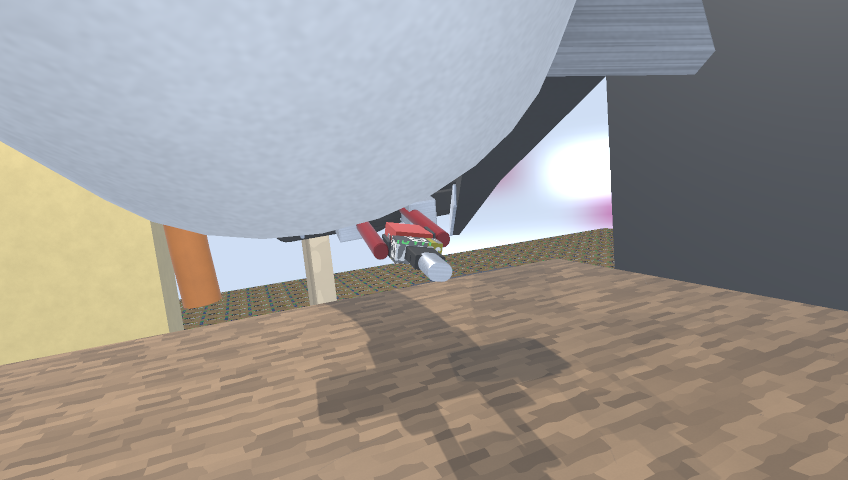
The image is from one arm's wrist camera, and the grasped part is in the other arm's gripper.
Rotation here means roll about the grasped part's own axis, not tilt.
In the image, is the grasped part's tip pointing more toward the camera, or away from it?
Toward

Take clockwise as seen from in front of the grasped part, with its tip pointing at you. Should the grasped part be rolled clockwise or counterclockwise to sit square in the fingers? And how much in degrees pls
Counterclockwise, 15°

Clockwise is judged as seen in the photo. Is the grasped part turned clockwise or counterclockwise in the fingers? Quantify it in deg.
Clockwise, 15°

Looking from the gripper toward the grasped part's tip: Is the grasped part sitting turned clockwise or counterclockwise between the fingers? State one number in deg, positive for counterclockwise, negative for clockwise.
15

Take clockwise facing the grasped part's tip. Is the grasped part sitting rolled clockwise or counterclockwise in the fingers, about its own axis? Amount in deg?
Clockwise, 15°
